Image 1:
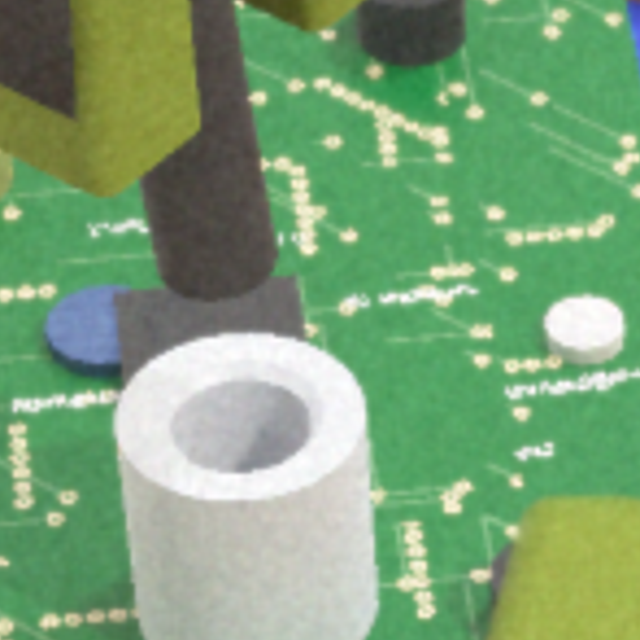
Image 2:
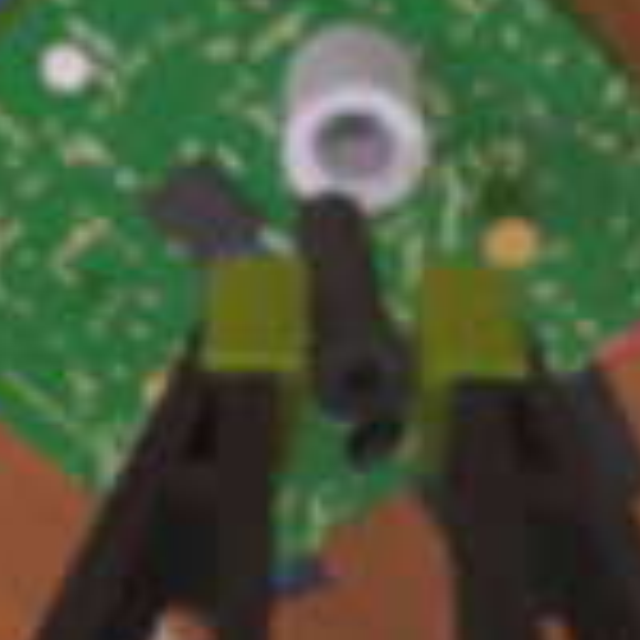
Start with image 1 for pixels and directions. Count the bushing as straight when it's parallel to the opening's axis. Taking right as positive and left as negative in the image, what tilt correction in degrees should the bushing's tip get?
-4°
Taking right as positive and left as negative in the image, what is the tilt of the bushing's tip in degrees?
4°
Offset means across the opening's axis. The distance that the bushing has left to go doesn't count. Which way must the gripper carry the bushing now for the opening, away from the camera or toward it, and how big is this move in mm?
Toward the camera, 3.5 mm.
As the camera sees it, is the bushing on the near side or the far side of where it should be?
the far side
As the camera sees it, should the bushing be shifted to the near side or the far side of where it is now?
the near side
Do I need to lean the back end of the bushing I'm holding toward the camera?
No.
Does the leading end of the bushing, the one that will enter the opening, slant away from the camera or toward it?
away
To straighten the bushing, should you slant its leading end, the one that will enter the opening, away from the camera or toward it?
toward
